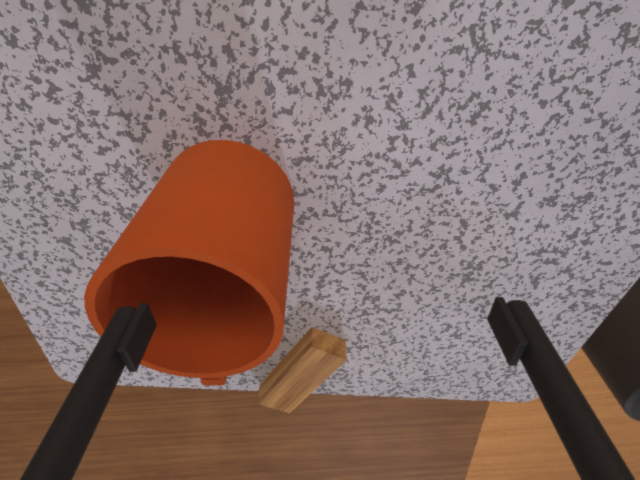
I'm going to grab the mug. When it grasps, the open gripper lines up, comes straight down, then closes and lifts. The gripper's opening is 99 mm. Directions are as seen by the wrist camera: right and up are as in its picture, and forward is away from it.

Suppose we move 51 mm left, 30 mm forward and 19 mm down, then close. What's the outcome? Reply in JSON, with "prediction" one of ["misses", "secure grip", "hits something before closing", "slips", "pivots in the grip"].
{"prediction": "misses"}

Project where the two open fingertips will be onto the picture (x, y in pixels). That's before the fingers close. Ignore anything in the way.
[53, 347] and [318, 343]

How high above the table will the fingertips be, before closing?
94 mm

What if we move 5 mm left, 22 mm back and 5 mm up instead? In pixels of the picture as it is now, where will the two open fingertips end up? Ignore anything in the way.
[91, 309] and [513, 302]

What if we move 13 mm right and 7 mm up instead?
[197, 290] and [534, 285]
